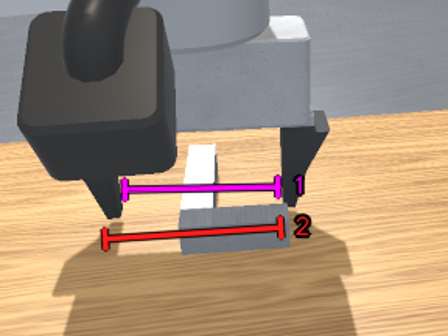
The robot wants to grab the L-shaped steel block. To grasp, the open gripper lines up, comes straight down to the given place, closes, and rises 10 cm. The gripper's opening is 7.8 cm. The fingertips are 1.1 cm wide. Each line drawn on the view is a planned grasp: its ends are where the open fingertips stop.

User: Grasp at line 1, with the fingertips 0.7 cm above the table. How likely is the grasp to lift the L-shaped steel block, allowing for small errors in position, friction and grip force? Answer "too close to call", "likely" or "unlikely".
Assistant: likely
